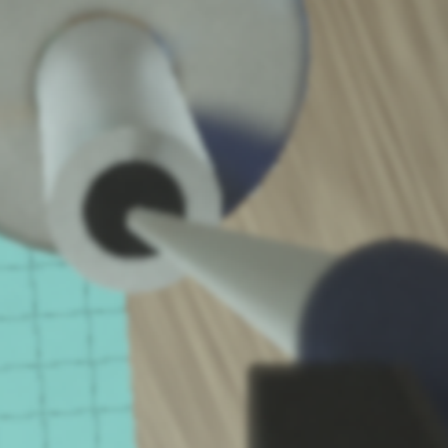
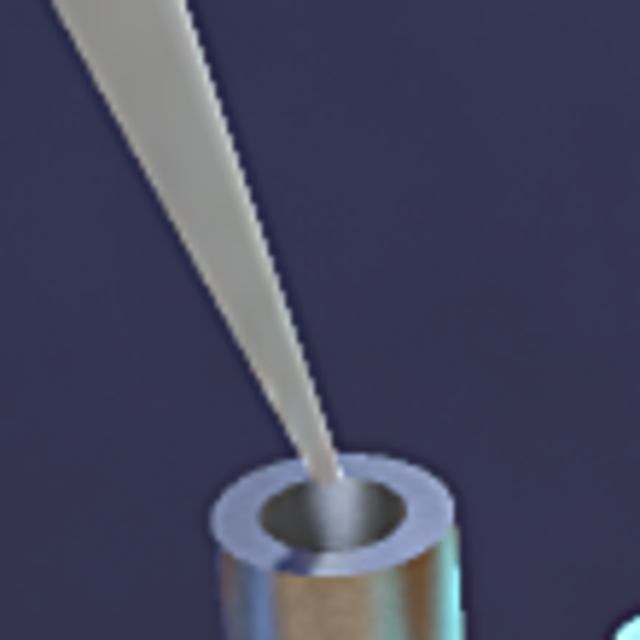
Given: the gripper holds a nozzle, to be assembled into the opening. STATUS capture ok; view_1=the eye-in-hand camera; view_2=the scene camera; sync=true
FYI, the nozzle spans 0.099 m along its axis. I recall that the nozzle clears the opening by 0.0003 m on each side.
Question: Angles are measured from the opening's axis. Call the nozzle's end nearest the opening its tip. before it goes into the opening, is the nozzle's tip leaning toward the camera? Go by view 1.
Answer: no

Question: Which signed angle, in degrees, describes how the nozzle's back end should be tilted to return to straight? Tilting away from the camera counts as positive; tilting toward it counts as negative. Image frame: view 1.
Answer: +5°

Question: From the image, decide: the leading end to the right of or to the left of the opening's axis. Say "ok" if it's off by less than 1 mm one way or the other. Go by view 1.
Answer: ok

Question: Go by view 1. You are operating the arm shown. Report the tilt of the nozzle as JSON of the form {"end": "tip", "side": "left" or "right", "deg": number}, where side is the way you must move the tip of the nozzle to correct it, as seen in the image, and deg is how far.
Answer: {"end": "tip", "side": "right", "deg": 16}

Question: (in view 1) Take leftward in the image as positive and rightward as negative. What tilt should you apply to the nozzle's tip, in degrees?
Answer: -16°

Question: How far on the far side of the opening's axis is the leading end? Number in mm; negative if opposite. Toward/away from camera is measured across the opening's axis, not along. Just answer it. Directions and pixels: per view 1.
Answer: 0.0
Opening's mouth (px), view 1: [134, 210]
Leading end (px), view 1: [137, 219]
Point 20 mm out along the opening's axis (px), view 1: [150, 279]
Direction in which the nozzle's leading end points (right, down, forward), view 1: [-0.25, -0.02, 0.97]
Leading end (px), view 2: [328, 478]
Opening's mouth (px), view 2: [333, 514]
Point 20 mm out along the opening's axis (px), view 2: [311, 257]
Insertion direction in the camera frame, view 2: [-0.01, 0.80, 0.60]
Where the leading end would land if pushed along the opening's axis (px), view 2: [331, 513]
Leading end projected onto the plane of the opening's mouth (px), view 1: [135, 210]
